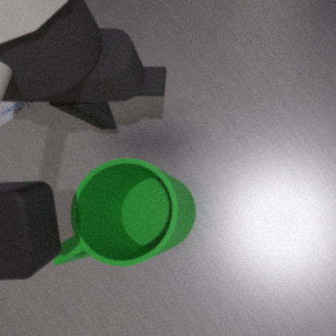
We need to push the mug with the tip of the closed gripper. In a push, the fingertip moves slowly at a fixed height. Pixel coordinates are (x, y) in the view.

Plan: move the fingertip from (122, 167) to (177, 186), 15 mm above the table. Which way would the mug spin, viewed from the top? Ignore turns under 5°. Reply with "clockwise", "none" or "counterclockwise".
clockwise
